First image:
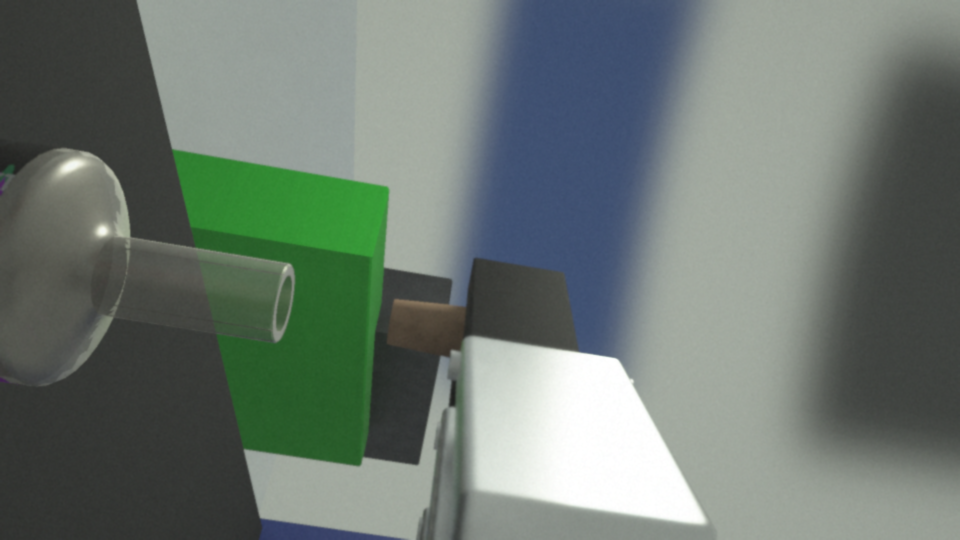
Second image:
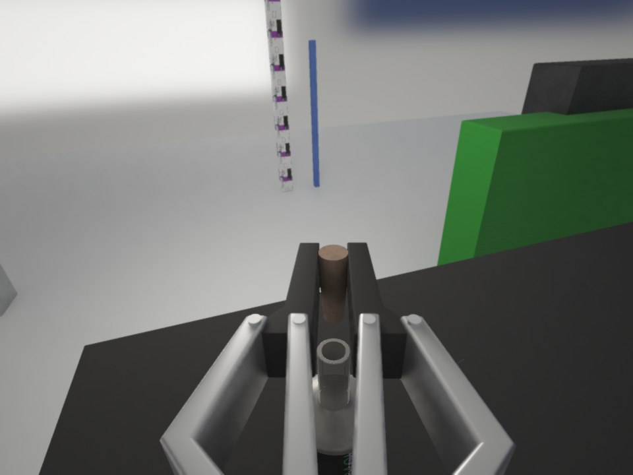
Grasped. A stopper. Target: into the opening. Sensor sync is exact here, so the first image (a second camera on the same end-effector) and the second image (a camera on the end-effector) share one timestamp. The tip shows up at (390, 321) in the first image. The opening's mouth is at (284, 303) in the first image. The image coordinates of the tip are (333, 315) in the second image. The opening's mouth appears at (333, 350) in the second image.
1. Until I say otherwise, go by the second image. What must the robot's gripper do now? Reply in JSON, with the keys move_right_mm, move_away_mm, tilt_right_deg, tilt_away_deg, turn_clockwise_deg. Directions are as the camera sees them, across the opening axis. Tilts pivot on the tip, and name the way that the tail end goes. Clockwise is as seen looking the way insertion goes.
{"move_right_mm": -0.1, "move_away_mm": 0.1, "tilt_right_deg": 0, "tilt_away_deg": 0, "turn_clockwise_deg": 0}
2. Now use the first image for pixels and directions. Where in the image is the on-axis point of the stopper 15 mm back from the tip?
(453, 331)
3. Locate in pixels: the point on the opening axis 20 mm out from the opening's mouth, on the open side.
(369, 317)
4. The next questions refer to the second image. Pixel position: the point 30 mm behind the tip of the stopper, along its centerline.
(333, 267)
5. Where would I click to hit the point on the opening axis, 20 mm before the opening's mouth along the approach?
(333, 323)
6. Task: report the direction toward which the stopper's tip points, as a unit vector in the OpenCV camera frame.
[0.02, 0.87, 0.49]
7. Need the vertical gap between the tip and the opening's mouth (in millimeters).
25.2 mm
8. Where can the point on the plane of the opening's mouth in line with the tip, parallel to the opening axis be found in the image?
(333, 350)
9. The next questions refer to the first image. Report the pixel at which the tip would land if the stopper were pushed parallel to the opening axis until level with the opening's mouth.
(283, 304)
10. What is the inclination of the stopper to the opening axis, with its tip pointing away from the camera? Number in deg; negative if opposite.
0
